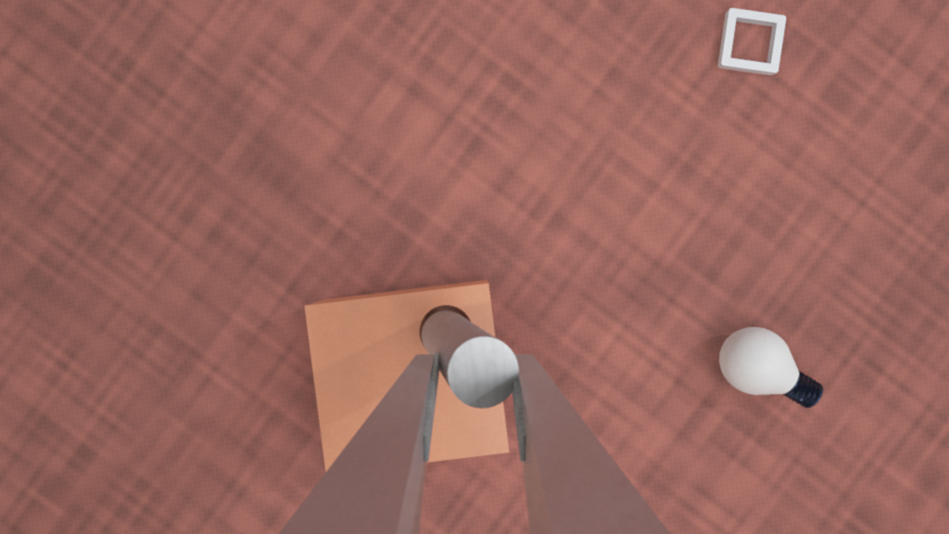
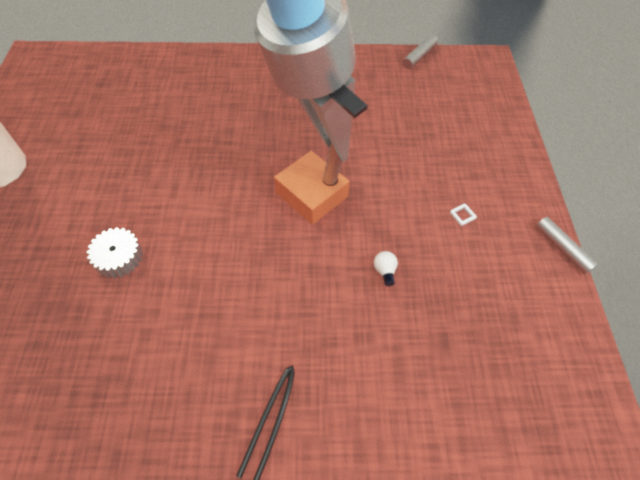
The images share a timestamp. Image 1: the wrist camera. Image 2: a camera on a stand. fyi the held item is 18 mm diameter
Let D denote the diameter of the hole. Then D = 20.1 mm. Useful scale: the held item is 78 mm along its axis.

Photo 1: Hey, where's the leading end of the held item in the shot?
(445, 334)
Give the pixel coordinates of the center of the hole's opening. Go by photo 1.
(446, 331)
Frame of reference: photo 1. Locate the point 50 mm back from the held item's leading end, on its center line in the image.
(466, 355)
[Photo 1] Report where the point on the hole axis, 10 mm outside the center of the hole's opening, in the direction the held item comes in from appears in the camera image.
(445, 335)
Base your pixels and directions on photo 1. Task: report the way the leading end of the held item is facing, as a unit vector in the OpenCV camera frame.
[-0.16, -0.02, 0.99]
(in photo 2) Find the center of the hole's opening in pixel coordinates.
(330, 179)
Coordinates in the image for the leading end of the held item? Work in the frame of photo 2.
(329, 178)
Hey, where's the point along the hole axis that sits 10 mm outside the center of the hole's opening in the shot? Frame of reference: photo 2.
(330, 174)
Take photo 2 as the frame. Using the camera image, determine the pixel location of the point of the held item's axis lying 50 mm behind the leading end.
(335, 155)
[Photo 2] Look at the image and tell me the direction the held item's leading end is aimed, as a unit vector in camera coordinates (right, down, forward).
[-0.12, 0.41, 0.90]
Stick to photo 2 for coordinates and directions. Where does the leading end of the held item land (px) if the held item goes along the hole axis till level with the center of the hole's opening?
(329, 180)
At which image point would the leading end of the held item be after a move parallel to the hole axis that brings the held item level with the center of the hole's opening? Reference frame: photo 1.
(446, 334)
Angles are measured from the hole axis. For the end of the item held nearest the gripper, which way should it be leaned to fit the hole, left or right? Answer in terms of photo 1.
left
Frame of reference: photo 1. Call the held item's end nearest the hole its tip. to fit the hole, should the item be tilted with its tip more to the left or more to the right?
right
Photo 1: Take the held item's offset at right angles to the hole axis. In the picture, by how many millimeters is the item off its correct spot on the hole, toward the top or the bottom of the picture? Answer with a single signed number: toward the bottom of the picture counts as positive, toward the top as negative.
+0.8 mm
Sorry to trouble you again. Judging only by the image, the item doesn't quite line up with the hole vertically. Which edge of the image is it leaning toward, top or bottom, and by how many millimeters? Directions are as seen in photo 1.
Bottom, 0.8 mm
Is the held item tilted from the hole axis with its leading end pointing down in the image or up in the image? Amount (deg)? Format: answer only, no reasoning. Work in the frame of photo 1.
0°
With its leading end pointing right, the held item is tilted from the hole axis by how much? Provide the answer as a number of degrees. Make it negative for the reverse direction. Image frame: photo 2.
-6
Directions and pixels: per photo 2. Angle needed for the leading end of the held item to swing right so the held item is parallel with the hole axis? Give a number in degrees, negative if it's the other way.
6
